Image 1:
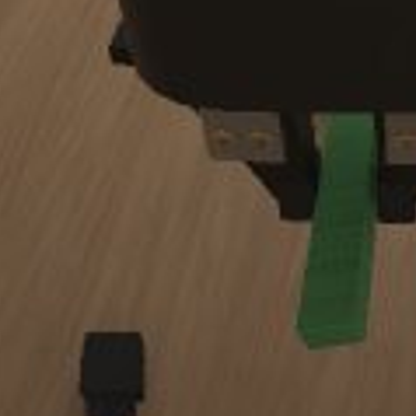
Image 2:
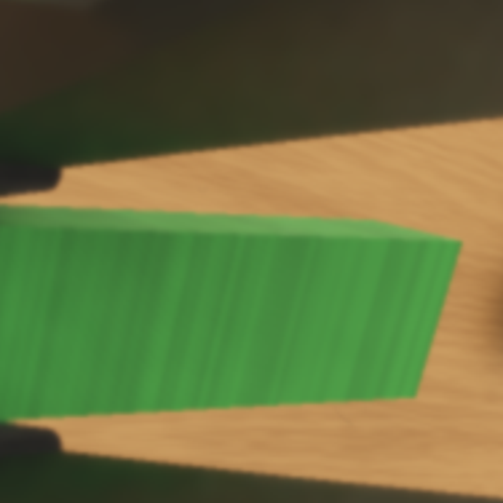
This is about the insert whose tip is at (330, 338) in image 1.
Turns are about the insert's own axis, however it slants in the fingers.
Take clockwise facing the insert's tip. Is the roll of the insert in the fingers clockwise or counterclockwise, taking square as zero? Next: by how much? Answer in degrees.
Counterclockwise, 17°
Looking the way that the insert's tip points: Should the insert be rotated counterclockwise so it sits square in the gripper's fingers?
Yes
